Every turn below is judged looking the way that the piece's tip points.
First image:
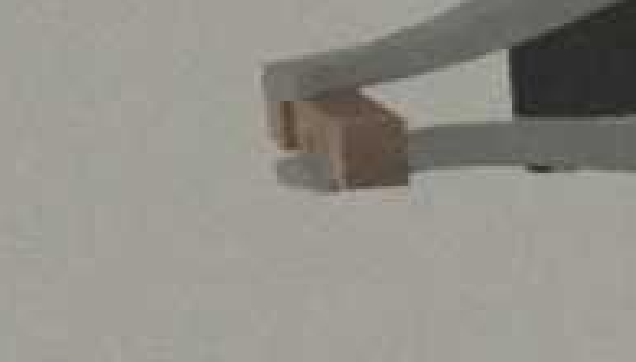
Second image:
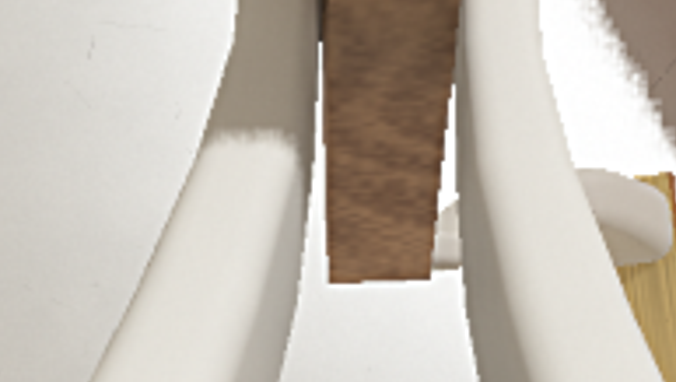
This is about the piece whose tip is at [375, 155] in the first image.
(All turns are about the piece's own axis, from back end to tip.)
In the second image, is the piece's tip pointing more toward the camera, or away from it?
away
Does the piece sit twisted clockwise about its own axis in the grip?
no
